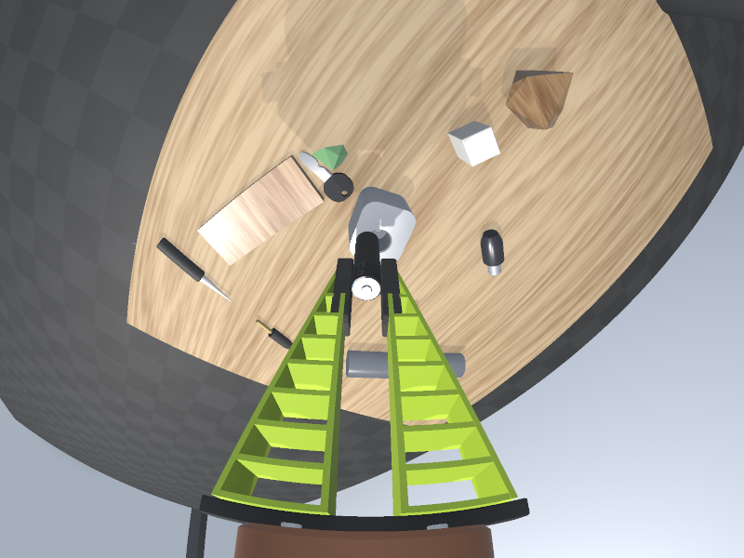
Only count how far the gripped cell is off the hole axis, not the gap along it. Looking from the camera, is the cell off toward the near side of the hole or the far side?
Near side

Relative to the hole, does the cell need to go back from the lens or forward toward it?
Back from the lens, 3.0 mm.

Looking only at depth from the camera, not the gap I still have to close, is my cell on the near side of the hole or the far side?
It's on the near side.

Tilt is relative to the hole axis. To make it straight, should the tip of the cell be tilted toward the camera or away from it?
The tip should be tilted 3° toward the camera.

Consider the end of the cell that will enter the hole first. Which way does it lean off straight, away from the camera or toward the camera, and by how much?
Away from the camera, 3°

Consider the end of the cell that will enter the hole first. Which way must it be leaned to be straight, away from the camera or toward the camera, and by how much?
Toward the camera, 3°

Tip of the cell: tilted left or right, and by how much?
Right by 5°

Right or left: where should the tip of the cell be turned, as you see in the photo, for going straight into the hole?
left

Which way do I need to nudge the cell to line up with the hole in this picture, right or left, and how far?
Right, 6.9 mm

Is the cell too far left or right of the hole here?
left

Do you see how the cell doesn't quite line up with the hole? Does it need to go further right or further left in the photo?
It needs to go further right.
